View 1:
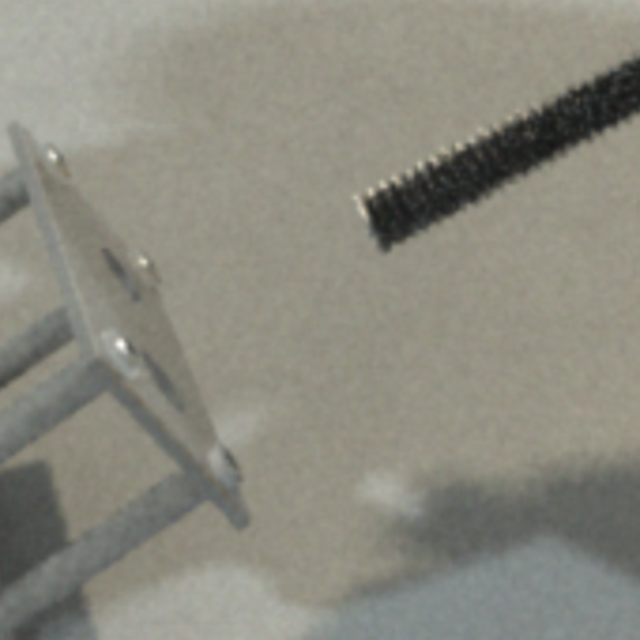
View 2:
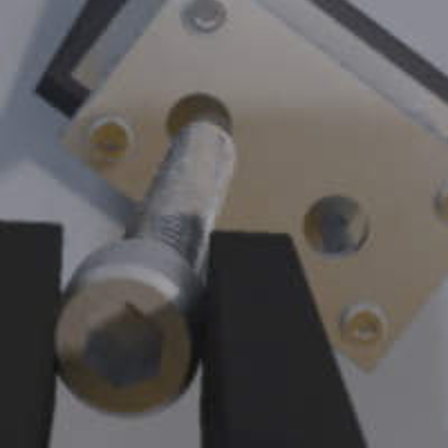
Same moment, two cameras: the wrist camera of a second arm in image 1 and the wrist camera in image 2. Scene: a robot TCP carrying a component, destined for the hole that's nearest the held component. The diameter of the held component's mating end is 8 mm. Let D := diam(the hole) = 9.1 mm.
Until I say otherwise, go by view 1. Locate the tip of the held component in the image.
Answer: (368, 225)
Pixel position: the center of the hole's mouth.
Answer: (163, 382)
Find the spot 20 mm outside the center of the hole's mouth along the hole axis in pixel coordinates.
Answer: (299, 288)
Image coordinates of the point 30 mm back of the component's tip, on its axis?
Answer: (601, 103)
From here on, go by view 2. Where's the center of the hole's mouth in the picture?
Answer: (199, 125)
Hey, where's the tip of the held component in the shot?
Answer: (203, 155)
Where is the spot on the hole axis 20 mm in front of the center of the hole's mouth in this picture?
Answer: (202, 176)
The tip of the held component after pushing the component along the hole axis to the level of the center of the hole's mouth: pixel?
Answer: (197, 79)
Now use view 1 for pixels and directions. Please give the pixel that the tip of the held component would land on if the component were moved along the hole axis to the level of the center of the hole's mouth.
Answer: (148, 376)
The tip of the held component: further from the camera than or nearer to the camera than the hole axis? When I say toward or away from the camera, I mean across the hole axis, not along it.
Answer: nearer
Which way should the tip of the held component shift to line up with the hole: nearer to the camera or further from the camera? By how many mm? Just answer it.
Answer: further, 6.3 mm
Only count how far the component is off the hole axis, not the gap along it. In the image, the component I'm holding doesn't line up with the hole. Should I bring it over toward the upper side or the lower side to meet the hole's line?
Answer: lower
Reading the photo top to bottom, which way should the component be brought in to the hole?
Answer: Toward the bottom
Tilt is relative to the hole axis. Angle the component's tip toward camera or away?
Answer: toward
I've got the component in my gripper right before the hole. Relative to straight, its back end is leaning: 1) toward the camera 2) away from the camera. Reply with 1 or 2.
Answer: 1
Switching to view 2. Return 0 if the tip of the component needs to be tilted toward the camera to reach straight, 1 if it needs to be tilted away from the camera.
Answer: 0
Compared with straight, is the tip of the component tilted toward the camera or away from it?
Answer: The tip is tilted 4° away from the camera.
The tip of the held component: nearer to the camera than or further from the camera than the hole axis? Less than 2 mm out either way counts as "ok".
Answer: nearer
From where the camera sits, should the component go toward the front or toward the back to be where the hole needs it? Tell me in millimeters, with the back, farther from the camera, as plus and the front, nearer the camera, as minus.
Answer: +6.5 mm
